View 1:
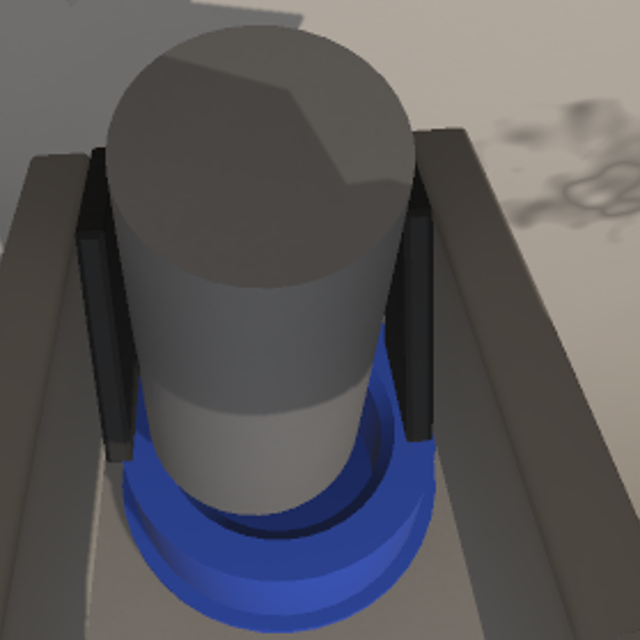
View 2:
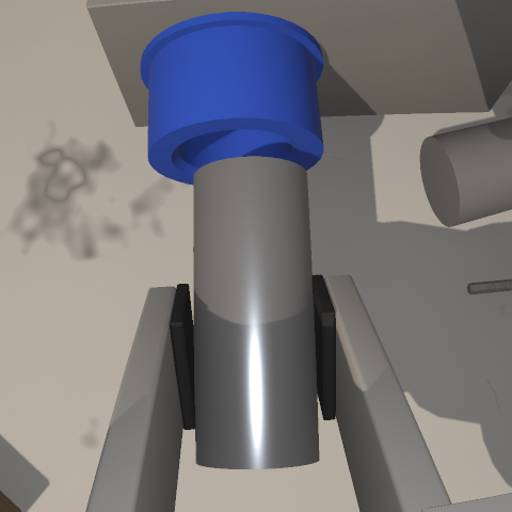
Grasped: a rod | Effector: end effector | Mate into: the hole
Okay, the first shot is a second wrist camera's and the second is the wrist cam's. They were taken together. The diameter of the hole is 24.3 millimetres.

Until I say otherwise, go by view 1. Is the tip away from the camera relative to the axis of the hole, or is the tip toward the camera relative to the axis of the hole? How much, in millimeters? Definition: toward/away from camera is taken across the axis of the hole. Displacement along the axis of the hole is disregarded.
0.0 mm

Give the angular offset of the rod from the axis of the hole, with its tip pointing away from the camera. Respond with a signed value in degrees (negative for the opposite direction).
-1

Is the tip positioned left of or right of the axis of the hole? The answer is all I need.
left

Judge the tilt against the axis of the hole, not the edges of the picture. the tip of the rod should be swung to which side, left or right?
right

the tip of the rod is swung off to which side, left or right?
left
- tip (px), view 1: (253, 416)
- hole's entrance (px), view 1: (278, 428)
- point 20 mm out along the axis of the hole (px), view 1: (277, 366)
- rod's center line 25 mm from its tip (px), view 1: (255, 326)
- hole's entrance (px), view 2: (235, 157)
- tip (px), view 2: (250, 177)
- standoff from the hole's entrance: 4.7 mm
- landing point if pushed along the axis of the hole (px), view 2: (249, 156)
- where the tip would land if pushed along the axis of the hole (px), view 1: (254, 429)
